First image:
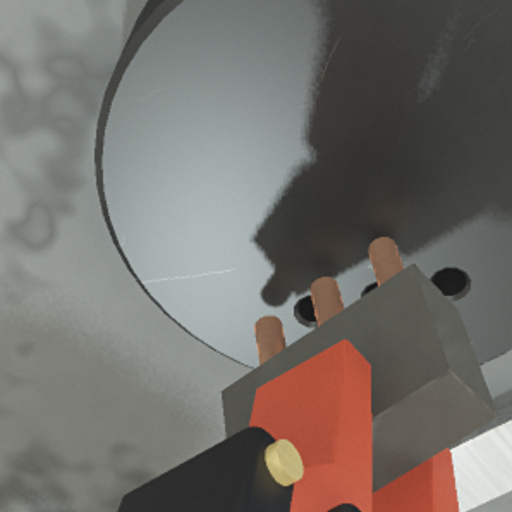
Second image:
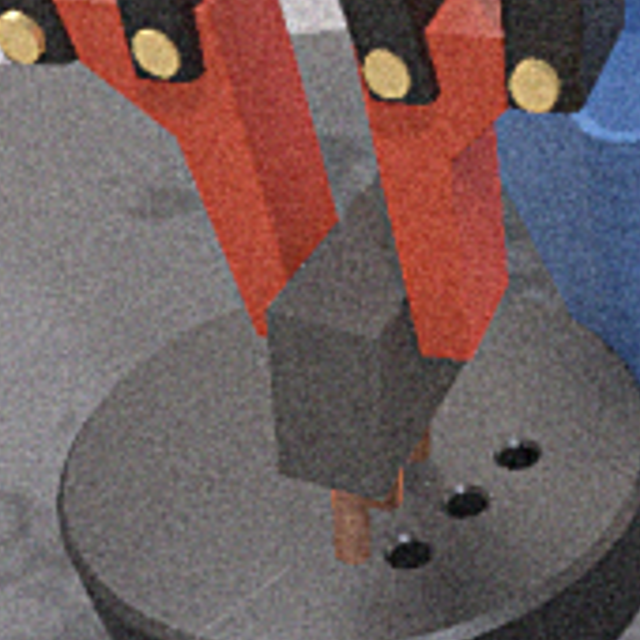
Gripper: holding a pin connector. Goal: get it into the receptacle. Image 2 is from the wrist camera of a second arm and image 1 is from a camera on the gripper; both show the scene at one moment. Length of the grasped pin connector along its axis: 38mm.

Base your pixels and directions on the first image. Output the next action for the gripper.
Swing the pin connector's back end 11° left and 4° to the near side, pivoting on its leading end. Twist it 22° clockwise, as seen from its back end. Move the pin connector 9.7 mm right and 4.4 mm to the far side. Then guide it straight in.
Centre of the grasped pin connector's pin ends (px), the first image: (324, 287)
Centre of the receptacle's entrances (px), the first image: (381, 298)
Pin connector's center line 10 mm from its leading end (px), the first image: (334, 328)
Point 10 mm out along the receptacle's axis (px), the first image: (382, 335)
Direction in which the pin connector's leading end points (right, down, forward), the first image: [-0.18, -0.61, 0.77]
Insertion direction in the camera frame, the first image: [0.00, -0.56, 0.83]
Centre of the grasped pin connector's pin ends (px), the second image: (384, 500)
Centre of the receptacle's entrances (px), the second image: (465, 501)
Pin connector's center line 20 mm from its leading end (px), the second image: (382, 374)
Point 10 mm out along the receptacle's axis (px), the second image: (452, 444)
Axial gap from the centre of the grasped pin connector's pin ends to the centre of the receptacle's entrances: 3.2 mm
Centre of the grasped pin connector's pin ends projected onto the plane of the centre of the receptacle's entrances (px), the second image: (389, 517)
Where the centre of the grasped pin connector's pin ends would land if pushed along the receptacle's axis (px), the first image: (324, 276)

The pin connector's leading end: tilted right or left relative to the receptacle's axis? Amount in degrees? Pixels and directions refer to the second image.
11° left
